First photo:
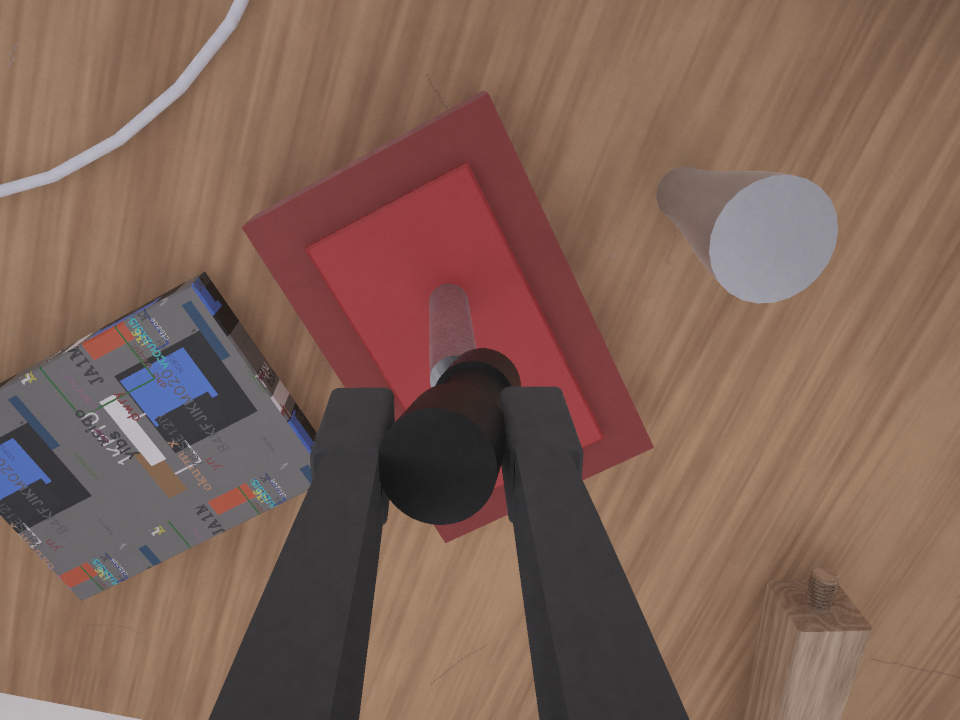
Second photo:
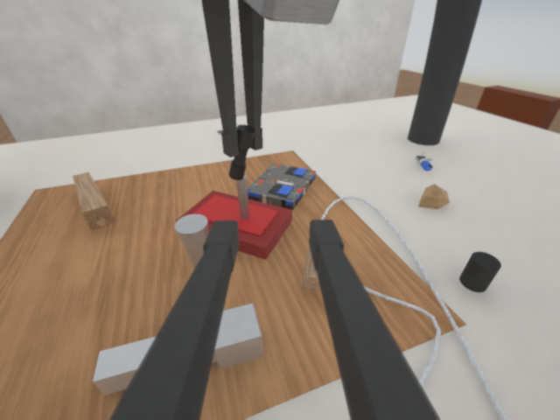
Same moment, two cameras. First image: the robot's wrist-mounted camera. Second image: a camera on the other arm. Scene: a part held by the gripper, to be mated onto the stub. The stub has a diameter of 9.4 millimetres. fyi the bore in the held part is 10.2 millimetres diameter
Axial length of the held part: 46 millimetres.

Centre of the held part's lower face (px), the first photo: x=483, y=385
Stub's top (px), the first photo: x=455, y=379
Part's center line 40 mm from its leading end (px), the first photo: x=444, y=452
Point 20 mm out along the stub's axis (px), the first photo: x=460, y=431
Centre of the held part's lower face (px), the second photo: x=236, y=176
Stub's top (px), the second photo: x=241, y=177
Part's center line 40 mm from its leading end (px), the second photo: x=245, y=135
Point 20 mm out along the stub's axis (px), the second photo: x=239, y=156
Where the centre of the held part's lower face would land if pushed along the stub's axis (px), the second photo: x=236, y=178
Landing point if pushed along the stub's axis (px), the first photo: x=482, y=379
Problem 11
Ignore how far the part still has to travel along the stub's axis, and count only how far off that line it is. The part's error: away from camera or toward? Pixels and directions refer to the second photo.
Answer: Toward the camera.
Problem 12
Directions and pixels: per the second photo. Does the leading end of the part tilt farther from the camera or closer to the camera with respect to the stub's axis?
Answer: Farther
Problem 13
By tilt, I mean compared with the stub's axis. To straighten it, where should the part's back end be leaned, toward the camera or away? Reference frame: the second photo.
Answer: It should be leaned away from the camera.
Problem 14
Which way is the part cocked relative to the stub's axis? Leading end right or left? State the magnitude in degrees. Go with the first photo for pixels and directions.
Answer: Right, 10 degrees
